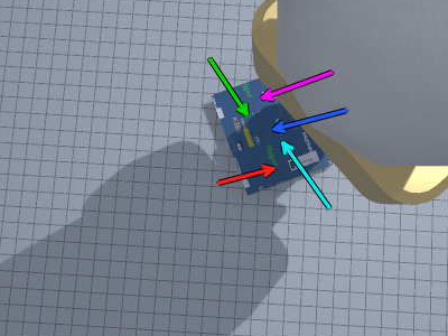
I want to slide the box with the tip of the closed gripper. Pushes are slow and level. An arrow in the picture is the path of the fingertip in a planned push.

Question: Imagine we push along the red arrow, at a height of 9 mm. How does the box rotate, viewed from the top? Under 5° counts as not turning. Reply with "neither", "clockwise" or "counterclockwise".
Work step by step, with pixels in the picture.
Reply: The push goes from [219, 182] to [273, 168].
In the picture, it goes mostly right.
The center of mass is at [272, 130].
The push's line passes below the center of mass.
Pushing right, below the center of mass, turns it counterclockwise.
Answer: counterclockwise
